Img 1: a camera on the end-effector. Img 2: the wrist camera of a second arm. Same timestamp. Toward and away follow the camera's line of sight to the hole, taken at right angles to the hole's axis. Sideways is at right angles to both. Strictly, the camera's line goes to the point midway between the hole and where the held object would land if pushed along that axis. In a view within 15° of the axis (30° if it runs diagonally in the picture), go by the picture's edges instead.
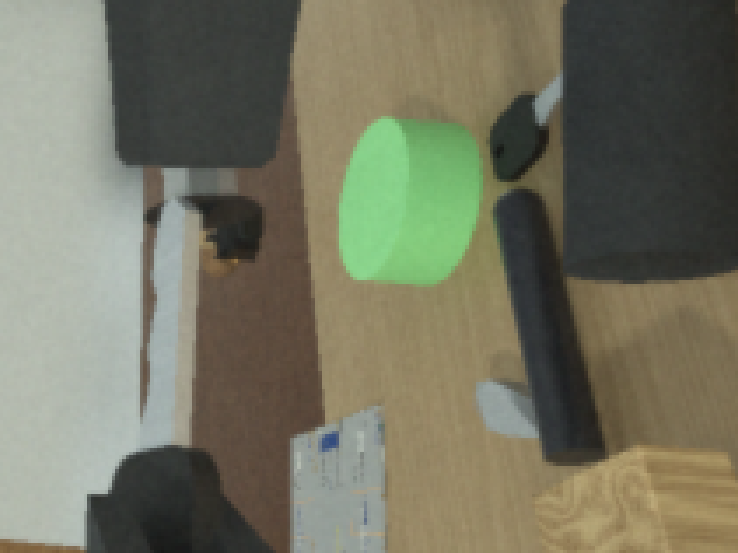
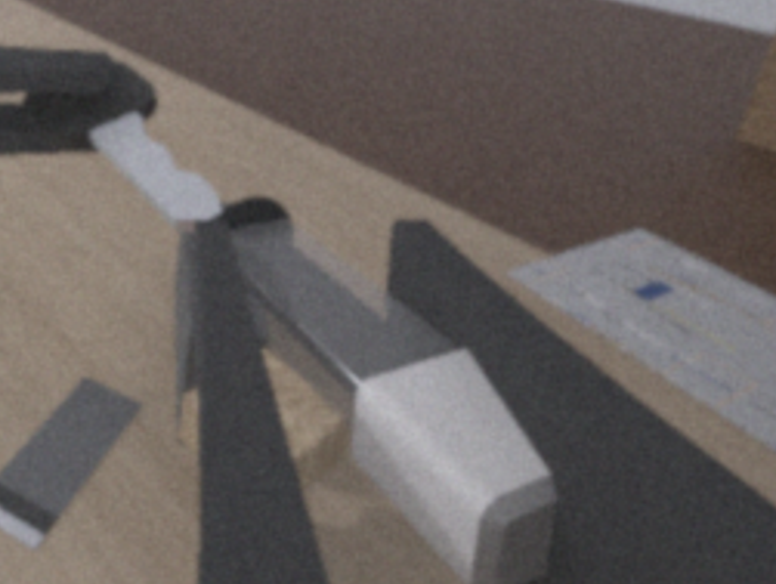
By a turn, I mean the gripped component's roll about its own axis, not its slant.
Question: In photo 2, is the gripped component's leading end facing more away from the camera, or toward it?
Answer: toward
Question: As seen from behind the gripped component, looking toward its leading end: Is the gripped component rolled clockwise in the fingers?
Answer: yes
